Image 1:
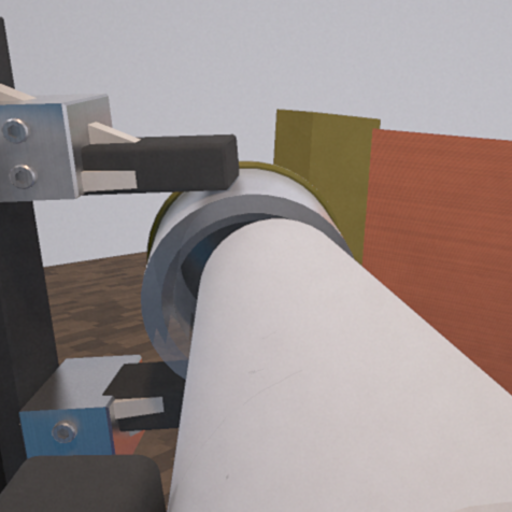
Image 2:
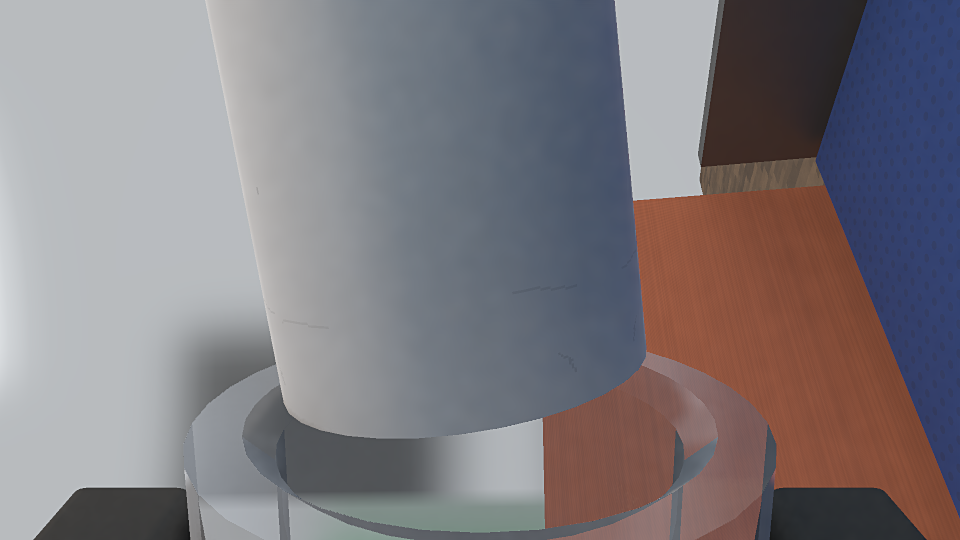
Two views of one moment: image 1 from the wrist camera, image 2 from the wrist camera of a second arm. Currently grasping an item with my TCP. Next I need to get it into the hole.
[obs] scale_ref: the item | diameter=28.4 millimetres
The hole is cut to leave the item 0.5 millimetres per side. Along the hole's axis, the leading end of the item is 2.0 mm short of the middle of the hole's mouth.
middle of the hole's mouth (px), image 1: (254, 298)
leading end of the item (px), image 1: (277, 294)
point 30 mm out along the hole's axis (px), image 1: (265, 367)
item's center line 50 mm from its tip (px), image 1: (311, 380)
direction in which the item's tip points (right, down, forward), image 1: [-0.26, -0.11, 0.96]
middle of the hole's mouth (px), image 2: (480, 403)
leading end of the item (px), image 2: (465, 359)
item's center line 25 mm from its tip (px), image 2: (419, 37)
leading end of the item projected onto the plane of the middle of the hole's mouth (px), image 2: (465, 383)
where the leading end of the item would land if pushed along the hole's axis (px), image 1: (276, 290)

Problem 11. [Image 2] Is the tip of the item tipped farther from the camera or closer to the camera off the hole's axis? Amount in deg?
closer, 0.4°

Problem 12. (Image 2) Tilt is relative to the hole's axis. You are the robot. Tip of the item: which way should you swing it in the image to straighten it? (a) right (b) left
b

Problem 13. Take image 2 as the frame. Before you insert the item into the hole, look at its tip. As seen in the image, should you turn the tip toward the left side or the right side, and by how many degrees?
The left side, 7.6 degrees

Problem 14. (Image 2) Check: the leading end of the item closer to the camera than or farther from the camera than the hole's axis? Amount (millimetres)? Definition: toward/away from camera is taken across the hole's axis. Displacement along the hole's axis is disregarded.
farther, 4.2 mm

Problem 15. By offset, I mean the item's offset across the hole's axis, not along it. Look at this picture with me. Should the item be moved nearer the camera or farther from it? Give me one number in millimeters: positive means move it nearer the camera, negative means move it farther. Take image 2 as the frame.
+4.2 mm

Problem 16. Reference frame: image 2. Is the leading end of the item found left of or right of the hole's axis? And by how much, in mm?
left, 1.1 mm

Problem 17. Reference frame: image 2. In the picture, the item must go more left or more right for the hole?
More right
